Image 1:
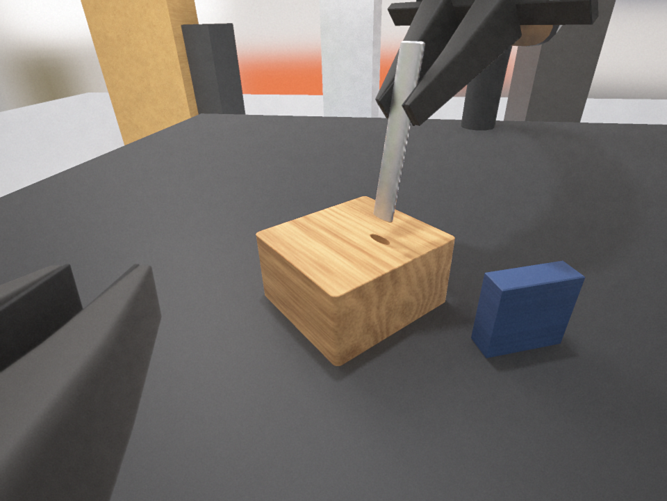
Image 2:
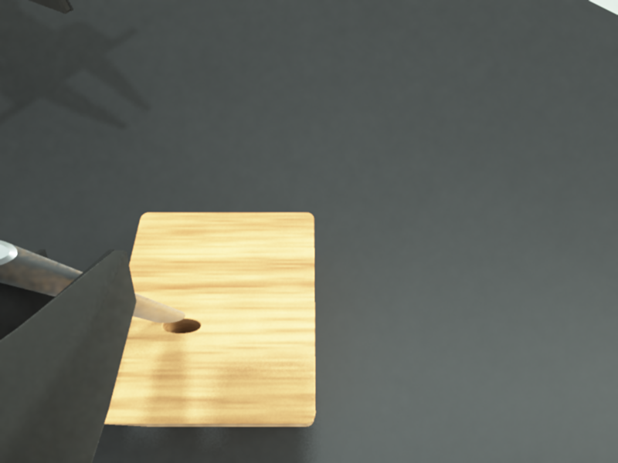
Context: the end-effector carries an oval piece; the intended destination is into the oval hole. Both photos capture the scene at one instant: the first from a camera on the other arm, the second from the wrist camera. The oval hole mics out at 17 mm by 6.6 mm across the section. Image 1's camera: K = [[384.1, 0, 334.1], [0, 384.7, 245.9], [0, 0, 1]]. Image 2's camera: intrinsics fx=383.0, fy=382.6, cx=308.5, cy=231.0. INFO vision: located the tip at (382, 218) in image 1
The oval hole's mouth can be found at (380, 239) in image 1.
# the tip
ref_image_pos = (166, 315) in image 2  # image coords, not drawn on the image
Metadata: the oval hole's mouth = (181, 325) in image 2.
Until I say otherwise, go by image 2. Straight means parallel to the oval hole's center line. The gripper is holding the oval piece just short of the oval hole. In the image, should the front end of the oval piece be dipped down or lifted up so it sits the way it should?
down

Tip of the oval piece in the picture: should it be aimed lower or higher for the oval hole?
lower

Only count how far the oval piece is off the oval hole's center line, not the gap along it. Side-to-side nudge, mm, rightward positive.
1.7 mm

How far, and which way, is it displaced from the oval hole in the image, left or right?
1.7 mm left
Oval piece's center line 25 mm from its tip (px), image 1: (389, 178)
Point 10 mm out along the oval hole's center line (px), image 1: (380, 224)
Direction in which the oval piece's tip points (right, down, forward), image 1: [-0.11, 0.90, 0.42]
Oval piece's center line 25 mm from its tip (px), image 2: (140, 307)
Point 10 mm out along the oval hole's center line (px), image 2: (174, 319)
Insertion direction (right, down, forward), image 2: [0.00, 0.47, 0.88]
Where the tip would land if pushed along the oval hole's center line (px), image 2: (177, 325)
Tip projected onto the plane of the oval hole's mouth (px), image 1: (381, 240)

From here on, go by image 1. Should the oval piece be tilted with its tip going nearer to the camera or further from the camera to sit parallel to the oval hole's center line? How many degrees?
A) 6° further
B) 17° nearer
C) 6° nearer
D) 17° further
A

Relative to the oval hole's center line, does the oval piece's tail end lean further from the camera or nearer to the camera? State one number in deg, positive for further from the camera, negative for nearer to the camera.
6

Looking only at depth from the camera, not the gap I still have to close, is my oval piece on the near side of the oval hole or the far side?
It's on the near side.

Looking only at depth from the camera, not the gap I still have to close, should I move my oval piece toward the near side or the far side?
Toward the far side.
